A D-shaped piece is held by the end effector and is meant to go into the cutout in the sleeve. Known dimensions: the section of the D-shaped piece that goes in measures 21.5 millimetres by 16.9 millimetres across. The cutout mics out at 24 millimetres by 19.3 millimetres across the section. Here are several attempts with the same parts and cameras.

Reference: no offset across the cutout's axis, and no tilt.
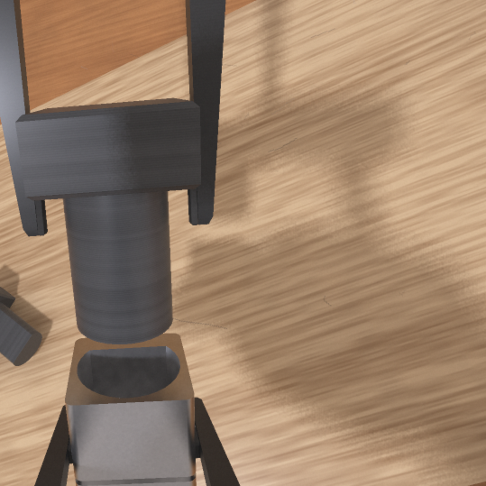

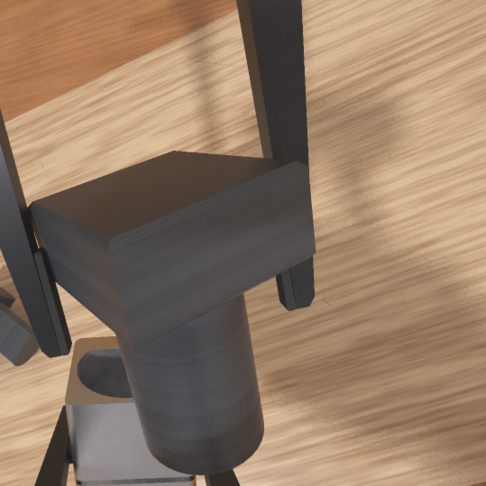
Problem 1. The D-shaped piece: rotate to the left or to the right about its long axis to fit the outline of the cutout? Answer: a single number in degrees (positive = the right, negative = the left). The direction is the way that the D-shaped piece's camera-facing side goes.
-28

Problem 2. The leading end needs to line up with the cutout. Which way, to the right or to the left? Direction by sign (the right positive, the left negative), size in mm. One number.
-14

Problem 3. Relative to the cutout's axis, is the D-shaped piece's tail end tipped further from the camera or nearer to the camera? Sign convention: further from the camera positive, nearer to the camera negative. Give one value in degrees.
-4
